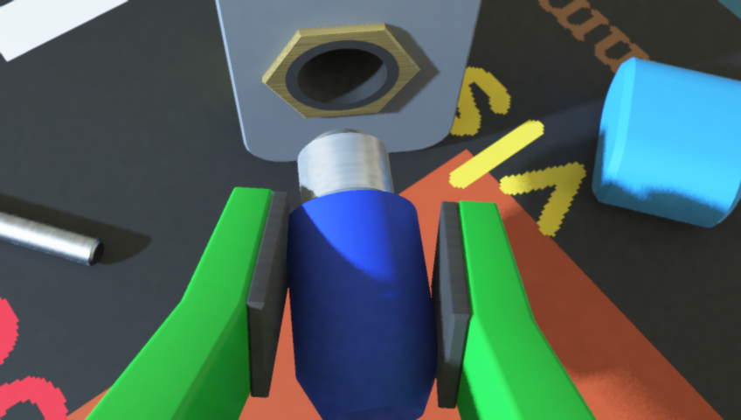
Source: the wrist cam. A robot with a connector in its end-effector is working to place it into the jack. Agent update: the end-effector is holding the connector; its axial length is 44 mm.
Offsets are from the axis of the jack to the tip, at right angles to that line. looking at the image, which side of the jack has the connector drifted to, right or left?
left

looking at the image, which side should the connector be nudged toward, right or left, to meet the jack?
right

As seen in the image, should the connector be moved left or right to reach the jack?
Right

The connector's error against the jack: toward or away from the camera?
Away
